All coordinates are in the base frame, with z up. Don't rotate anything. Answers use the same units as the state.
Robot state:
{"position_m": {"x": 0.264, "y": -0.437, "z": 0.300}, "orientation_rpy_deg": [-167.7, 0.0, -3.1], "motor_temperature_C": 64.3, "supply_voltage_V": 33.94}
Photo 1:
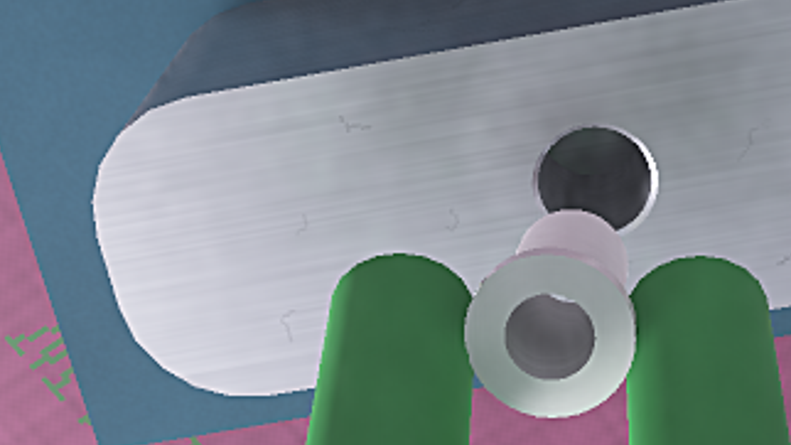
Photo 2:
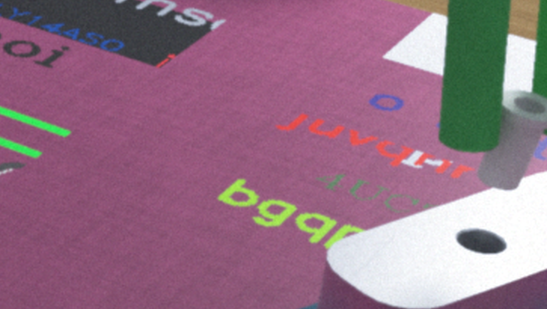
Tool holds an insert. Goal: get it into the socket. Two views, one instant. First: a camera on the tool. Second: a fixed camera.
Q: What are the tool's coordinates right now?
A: {"x": 0.264, "y": -0.437, "z": 0.300}
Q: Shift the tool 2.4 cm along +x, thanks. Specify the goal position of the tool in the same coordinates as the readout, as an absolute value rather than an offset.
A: {"x": 0.288, "y": -0.437, "z": 0.300}
